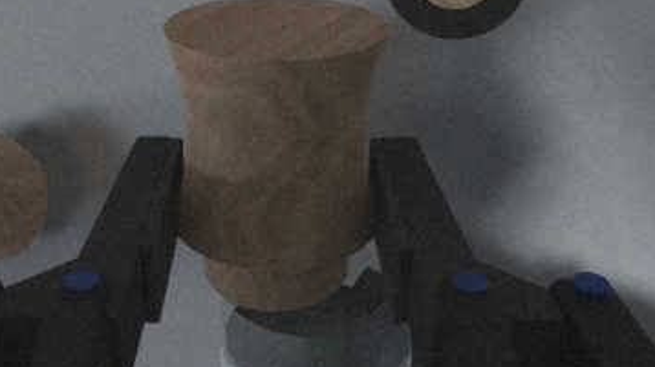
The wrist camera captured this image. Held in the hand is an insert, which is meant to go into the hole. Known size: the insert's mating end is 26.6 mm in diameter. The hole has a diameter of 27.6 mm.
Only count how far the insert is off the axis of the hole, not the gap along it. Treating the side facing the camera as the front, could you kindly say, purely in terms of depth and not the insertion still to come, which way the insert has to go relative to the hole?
Toward the back
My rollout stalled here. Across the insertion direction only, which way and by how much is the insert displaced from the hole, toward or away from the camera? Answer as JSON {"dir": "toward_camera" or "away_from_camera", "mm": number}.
{"dir": "toward_camera", "mm": 2.1}
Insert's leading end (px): (275, 270)
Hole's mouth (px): (317, 276)
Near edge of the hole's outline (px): (318, 321)
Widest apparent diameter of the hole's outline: 147 px
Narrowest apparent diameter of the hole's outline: 82 px
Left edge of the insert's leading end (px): (207, 269)
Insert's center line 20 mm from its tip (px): (276, 173)
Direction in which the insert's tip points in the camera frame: [0.00, 0.92, 0.39]
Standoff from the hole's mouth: 2.6 mm
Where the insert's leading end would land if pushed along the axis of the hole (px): (275, 282)
